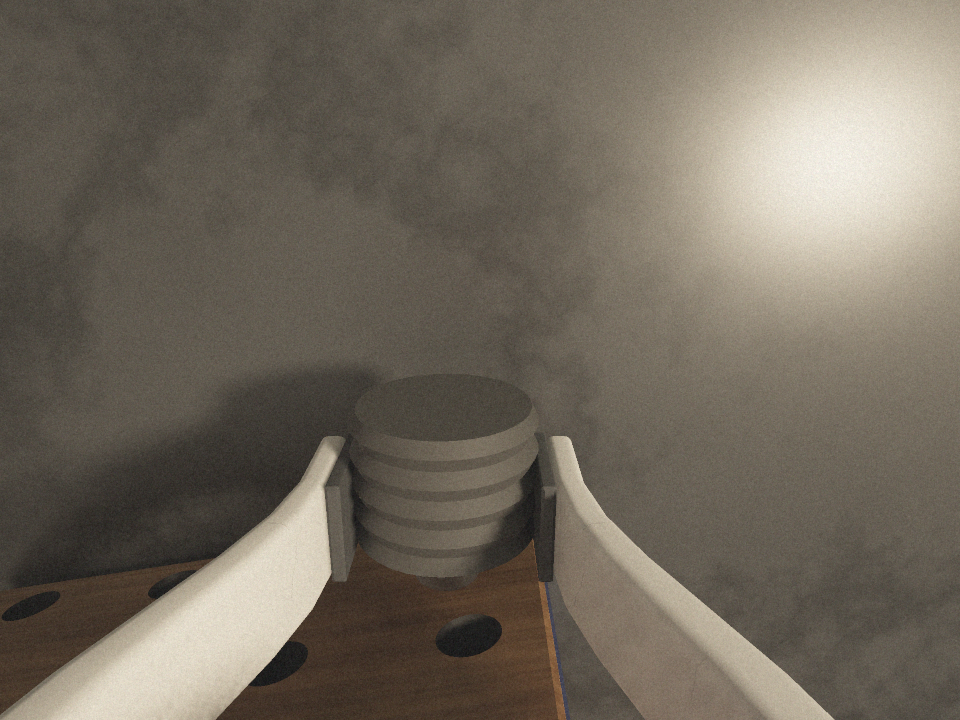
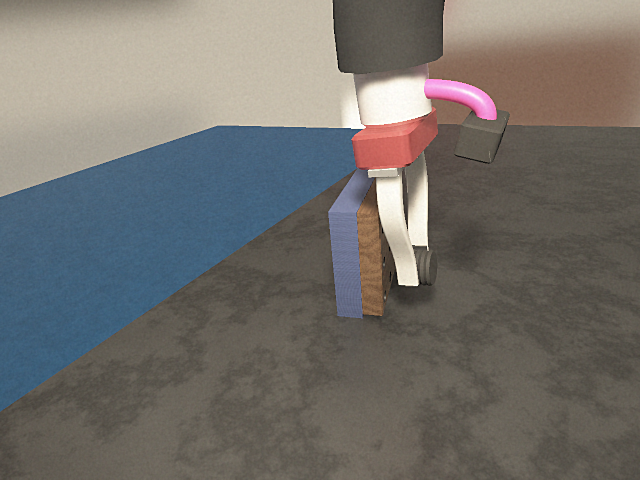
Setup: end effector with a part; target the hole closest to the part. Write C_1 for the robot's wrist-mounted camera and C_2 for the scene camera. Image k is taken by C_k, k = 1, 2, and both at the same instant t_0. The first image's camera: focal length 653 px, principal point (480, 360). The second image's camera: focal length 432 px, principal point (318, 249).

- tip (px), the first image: (447, 570)
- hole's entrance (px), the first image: (468, 634)
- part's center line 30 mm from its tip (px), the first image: (444, 426)
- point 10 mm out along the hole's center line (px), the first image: (459, 587)
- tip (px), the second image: (396, 266)
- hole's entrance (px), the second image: (384, 263)
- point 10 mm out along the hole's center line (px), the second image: (394, 263)
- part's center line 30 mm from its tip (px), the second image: (428, 267)
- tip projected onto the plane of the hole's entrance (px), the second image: (384, 265)
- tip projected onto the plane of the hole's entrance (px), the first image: (457, 623)

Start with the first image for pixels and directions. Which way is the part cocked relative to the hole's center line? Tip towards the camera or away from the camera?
away

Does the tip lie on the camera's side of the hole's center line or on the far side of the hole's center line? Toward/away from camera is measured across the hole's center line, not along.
far side

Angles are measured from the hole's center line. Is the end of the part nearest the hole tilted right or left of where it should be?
left

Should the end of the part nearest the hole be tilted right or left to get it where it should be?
right
